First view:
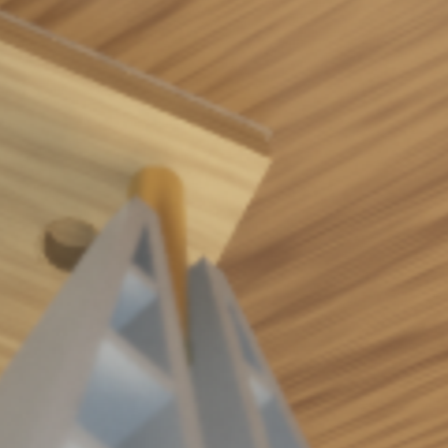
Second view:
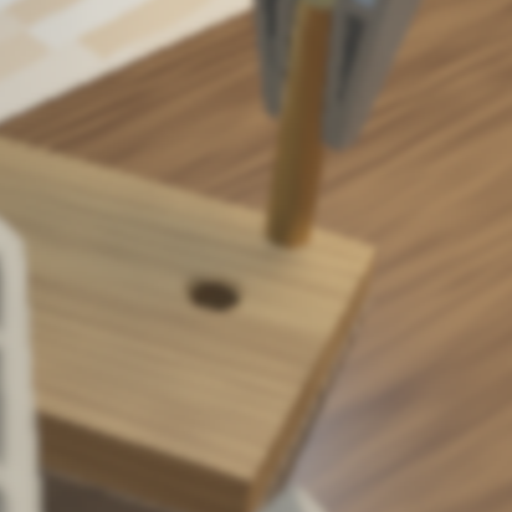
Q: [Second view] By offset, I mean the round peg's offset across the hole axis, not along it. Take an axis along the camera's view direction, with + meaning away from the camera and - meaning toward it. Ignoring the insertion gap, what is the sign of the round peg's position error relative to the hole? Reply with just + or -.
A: +

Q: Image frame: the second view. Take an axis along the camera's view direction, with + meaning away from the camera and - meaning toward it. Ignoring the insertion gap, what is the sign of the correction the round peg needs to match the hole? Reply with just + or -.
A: -

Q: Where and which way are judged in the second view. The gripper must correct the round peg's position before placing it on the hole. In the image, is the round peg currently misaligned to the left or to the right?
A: To the right
